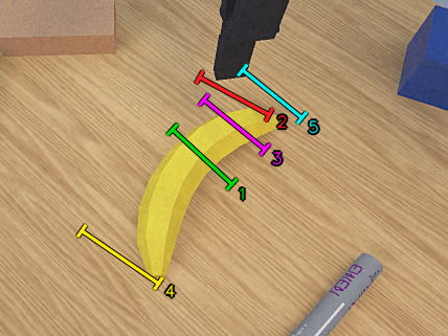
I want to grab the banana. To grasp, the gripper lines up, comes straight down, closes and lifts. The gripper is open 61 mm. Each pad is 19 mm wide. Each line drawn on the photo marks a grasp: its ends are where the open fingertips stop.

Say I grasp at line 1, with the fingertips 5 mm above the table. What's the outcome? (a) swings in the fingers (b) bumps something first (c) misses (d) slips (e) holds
e
